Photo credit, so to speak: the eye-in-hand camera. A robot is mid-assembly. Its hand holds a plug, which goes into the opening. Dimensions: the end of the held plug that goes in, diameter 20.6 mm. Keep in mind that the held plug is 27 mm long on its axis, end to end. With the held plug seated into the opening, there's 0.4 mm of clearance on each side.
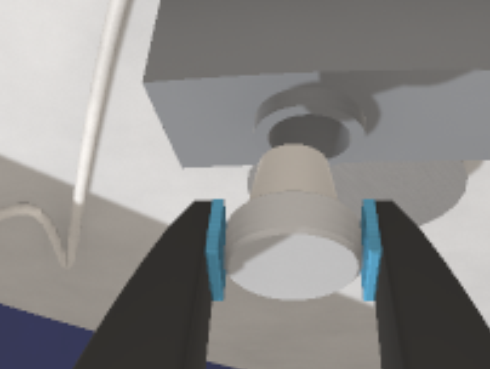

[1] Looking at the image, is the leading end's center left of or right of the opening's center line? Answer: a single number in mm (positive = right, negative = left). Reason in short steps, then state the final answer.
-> Leading end at (293, 167), opening at (309, 139)
Gap along the axis ≈ 14.0 mm
Pushed straight in, it lands at (294, 118)
Its miss has a component of 15.2 px left
Scale that way ≈ 4.01 px/mm
Offset = 15.2 / 4.01 = 3.8 mm
=> -3.8
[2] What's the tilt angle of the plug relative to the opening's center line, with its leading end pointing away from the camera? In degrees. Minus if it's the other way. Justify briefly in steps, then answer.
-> If it were straight, the plug would be seen about 58° from end-on
It's seen about 50° from end-on
Its rear end leans 58 - 50 = 8° closer to the camera, so its leading end points farther from the camera
=> +8
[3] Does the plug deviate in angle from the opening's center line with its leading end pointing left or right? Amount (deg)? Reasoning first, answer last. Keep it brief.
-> Leading end at (293, 167)
20 mm back along its center line: (293, 240)
If it were straight, that would be at (291, 246)
The difference has a component of 2.0 px right
At about 4.65 px/mm, that's 2.0 / 4.65 = 0.4 mm
Its rear end leans asin(0.4 / 20) = 1° that way, so its leading end points left
=> left, 1 degree
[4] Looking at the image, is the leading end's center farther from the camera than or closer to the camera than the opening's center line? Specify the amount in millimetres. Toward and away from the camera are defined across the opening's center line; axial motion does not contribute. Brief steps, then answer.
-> Leading end at (293, 167), opening at (309, 139)
Gap along the axis ≈ 14.0 mm
Pushed straight in, it lands at (294, 118)
Its miss has a component of 20.3 px closer to the camera
Scale that way ≈ 2.3 px/mm
Offset = 20.3 / 2.3 = 8.8 mm
=> closer, 8.8 mm
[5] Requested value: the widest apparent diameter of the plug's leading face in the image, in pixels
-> 70 px
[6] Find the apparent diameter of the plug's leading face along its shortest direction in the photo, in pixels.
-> 45 px
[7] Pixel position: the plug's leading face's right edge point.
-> (328, 167)
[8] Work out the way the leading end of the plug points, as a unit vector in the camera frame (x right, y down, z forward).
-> [0.00, -0.84, 0.55]
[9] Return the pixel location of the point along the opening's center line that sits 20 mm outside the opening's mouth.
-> (308, 208)
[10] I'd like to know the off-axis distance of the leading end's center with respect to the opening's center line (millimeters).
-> 9.6 mm
